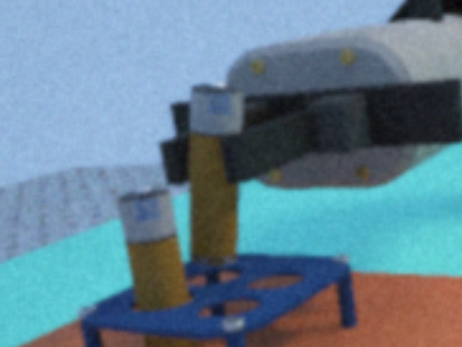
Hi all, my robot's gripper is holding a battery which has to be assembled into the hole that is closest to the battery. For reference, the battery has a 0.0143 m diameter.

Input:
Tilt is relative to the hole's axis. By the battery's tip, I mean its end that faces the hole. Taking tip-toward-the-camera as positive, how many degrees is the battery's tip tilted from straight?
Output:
-7 degrees
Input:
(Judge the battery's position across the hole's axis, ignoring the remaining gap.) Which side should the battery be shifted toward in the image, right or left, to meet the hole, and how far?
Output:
Left, 1 mm
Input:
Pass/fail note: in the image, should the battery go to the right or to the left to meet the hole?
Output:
To the left
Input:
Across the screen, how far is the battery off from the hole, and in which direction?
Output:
1 mm to the right
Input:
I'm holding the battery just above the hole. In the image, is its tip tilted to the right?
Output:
No
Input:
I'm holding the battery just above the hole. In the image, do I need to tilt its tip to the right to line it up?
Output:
Yes
